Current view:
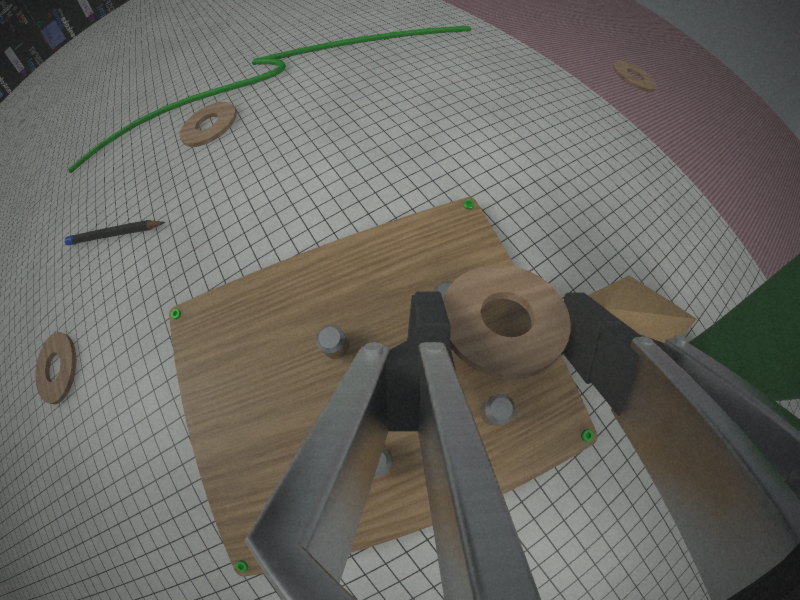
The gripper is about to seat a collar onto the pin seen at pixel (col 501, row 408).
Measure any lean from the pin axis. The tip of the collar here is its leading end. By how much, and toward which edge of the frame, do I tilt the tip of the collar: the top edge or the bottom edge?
16° toward the top edge
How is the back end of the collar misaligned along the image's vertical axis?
Tilted up
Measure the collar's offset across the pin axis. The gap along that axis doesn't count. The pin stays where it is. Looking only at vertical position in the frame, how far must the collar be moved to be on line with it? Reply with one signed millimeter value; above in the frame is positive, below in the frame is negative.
-32.7 mm
